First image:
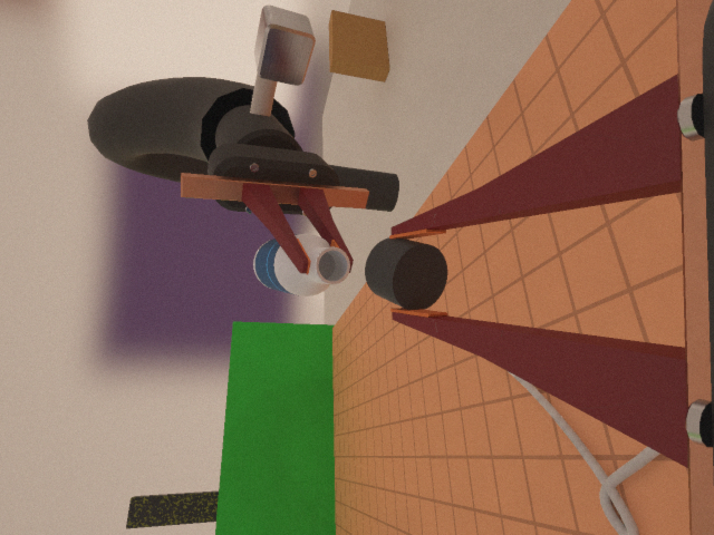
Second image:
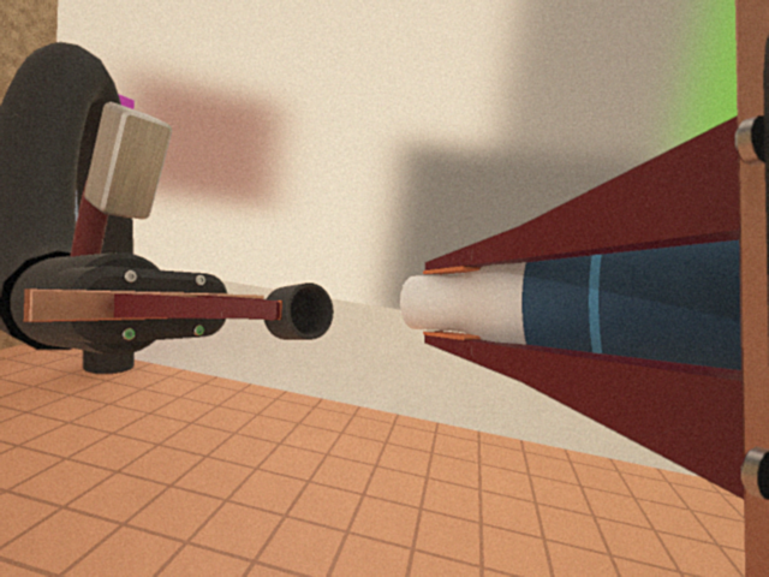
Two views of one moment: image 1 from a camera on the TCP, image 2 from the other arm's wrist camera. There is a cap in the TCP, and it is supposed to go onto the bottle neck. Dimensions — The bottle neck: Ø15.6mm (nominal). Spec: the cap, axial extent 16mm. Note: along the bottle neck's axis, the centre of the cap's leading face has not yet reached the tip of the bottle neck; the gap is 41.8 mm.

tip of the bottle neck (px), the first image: (333, 265)
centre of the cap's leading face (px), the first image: (391, 267)
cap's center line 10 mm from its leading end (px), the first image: (409, 274)
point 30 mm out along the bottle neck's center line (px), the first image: (366, 266)
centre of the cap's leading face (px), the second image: (311, 310)
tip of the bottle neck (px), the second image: (413, 302)
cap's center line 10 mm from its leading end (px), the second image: (295, 312)
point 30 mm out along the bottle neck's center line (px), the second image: (336, 302)
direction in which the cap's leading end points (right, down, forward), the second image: [0.70, -0.09, -0.71]
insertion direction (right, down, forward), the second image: [0.82, -0.01, -0.57]
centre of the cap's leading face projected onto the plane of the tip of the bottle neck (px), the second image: (413, 313)
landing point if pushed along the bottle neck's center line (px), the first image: (340, 266)
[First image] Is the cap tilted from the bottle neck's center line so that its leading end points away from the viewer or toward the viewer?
toward
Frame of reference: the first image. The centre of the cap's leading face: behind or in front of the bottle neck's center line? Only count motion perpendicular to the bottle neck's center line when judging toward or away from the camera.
behind
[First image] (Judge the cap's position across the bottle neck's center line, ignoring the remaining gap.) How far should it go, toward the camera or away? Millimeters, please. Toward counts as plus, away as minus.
+3.2 mm
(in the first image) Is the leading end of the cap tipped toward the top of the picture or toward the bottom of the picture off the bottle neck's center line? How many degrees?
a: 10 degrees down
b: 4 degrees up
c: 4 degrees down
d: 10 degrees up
d
